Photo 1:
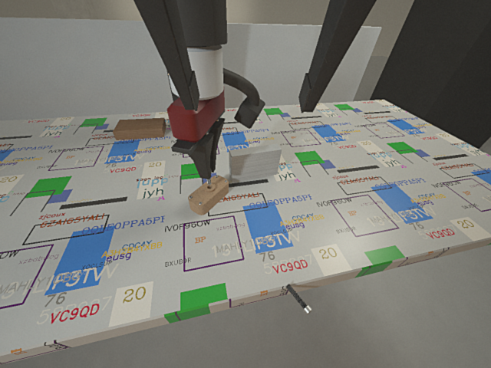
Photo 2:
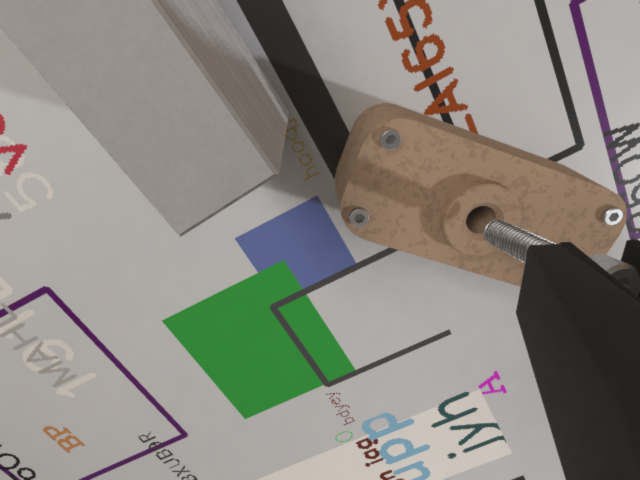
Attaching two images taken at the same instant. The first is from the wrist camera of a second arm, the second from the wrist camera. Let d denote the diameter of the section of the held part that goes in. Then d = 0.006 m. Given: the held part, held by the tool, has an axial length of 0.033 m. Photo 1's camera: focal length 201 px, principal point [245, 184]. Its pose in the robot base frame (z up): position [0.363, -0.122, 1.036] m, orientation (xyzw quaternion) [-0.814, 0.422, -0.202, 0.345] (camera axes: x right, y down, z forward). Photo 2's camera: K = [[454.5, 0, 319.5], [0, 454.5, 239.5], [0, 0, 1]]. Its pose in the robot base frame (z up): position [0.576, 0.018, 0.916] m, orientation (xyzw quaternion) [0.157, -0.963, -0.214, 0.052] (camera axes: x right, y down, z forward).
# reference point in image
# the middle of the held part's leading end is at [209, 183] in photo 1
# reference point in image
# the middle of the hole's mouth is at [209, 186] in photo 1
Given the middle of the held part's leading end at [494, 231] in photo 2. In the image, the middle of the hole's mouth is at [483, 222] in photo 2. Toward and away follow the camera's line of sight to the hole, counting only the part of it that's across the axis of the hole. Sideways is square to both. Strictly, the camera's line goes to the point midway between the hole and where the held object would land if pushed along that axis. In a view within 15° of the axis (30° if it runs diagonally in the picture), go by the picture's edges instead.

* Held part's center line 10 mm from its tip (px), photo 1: [208, 180]
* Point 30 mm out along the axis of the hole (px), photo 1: [207, 171]
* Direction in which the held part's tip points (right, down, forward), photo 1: [-0.10, 0.56, 0.83]
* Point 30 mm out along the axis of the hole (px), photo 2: [543, 288]
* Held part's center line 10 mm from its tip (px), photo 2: [523, 245]
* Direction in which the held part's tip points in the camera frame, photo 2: [-0.23, -0.31, 0.92]
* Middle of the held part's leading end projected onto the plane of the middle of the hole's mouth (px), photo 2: [484, 220]
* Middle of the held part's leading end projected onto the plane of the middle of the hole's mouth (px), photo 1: [209, 186]
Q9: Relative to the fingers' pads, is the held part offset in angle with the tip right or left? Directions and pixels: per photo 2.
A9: Left
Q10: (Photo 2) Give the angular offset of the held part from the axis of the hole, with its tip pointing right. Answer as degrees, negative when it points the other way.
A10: -13.0
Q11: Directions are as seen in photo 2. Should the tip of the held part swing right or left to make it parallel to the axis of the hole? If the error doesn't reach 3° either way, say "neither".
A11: Right
